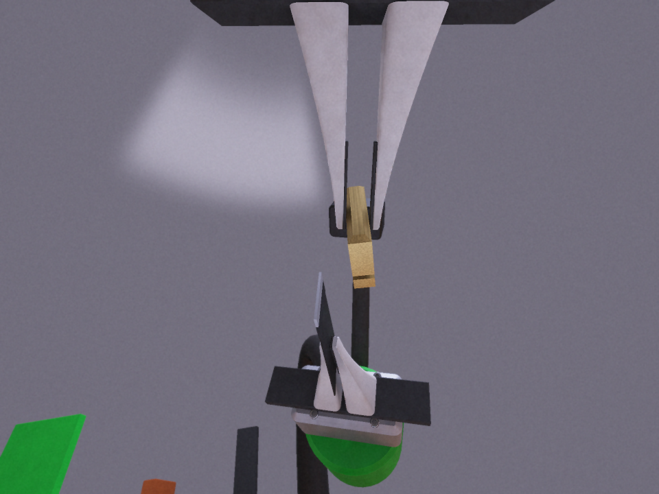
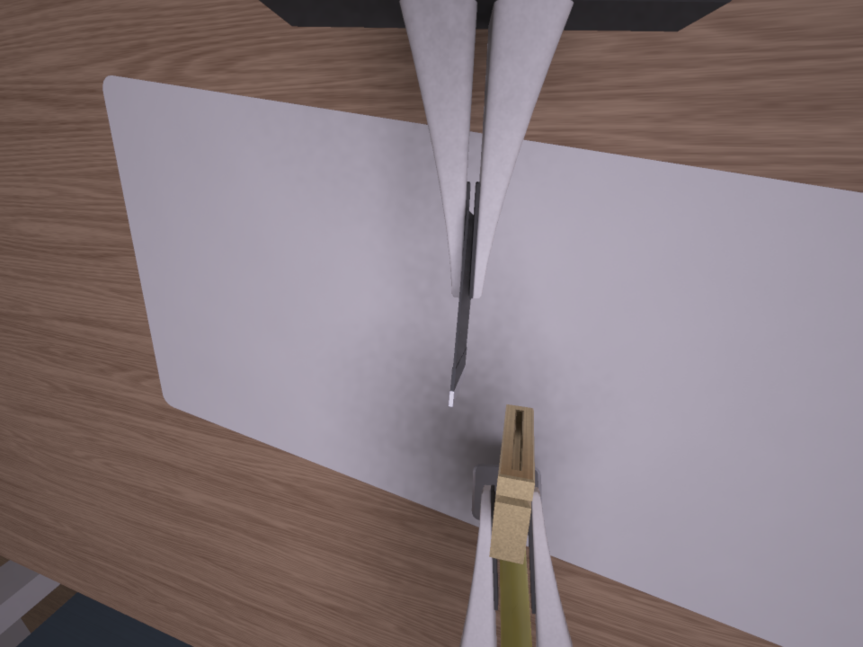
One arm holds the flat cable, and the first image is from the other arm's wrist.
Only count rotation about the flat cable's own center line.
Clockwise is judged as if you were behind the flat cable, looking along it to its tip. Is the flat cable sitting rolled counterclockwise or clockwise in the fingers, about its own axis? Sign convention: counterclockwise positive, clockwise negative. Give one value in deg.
-8
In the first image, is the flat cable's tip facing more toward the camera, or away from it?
toward
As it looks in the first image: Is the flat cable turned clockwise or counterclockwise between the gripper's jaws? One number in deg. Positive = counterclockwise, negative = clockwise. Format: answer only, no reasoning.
8
